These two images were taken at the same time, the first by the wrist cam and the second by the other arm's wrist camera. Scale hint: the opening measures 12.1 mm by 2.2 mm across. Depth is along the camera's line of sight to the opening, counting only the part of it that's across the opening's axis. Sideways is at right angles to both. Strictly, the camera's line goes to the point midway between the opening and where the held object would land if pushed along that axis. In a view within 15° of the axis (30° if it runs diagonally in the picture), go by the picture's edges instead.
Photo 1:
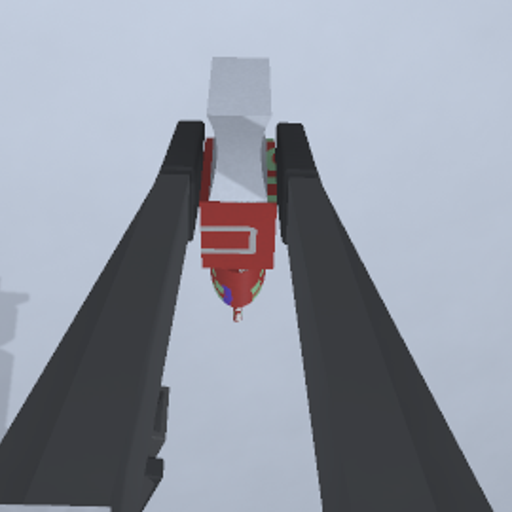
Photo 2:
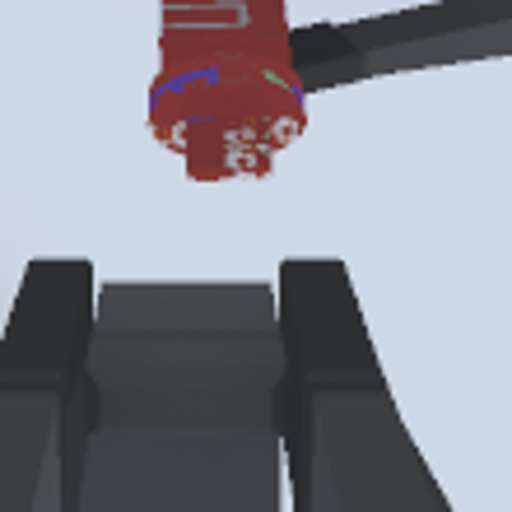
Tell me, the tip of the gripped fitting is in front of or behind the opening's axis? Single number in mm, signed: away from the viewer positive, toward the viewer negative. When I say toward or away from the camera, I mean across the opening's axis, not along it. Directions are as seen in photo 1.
-4.2
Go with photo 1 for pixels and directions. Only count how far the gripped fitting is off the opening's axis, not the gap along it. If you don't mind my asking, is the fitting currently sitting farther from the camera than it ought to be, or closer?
closer
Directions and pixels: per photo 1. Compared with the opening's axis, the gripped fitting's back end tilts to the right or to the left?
Left
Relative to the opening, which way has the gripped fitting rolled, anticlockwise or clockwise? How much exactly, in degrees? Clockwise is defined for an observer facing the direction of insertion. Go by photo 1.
2° clockwise
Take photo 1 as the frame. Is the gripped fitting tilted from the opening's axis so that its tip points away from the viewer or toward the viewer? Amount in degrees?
8° away
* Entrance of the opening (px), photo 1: (159, 410)
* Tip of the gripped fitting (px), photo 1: (237, 301)
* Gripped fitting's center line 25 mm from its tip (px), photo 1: (238, 230)
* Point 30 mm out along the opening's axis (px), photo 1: (188, 354)
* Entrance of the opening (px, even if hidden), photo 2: (186, 308)
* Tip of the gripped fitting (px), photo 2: (229, 174)
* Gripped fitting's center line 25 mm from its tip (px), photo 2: (225, 83)
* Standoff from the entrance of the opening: 63.3 mm
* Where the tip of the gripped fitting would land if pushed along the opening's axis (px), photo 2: (248, 334)
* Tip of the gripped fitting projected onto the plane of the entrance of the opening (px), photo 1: (165, 431)
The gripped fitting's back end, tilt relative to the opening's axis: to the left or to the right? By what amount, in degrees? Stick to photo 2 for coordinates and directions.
1° right
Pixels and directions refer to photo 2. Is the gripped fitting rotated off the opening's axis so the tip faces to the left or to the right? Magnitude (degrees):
1° left
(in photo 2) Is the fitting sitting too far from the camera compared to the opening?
Yes
